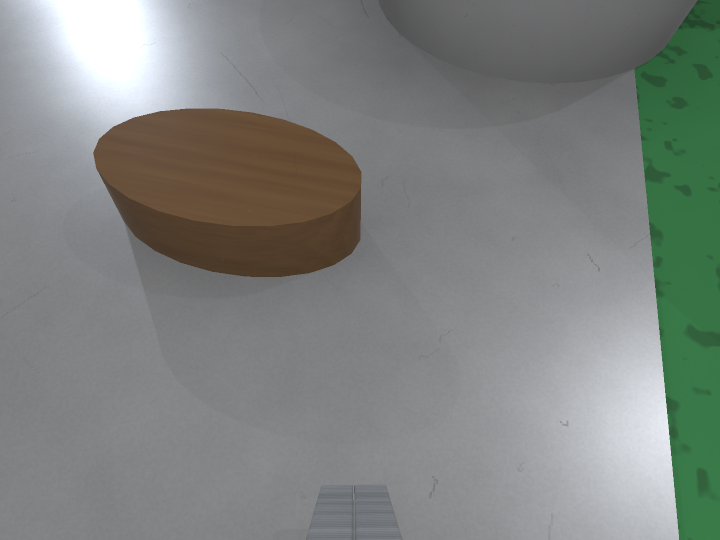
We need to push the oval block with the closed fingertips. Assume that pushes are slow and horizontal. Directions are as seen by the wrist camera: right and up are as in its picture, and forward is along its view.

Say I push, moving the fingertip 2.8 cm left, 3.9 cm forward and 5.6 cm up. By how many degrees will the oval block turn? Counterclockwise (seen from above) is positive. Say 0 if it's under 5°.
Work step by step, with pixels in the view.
The push goes from (353, 491) to (247, 221).
In the view, it goes mostly up.
The center of mass is at (233, 190). Projected to the push's height, it's at (231, 184).
The push's line passes through the center of mass.
Pushing up, through the center of mass, slides it with almost no turn.
Answer: 0
